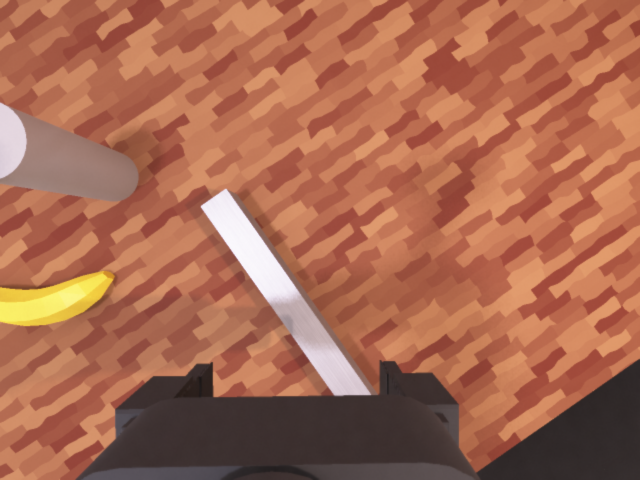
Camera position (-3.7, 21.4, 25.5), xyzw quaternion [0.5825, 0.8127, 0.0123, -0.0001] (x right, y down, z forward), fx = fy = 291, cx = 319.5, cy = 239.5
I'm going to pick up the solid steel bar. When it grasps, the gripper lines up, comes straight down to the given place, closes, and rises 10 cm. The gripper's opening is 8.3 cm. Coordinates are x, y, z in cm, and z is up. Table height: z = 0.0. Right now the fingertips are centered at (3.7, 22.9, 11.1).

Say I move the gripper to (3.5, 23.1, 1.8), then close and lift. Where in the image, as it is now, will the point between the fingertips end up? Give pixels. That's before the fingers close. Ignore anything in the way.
(307, 323)

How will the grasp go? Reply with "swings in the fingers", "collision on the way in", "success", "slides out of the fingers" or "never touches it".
slides out of the fingers

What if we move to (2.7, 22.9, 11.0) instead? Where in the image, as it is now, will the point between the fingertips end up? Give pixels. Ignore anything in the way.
(303, 362)

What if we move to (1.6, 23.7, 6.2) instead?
(323, 319)

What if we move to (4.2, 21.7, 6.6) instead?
(281, 349)
